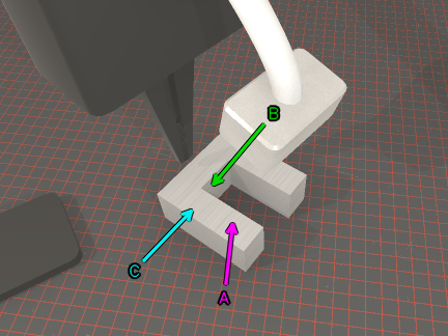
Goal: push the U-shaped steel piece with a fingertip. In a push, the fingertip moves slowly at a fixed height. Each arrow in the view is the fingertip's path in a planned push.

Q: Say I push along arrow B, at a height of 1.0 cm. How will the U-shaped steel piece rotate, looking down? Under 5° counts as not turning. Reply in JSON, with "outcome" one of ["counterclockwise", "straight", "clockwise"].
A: {"outcome": "counterclockwise"}
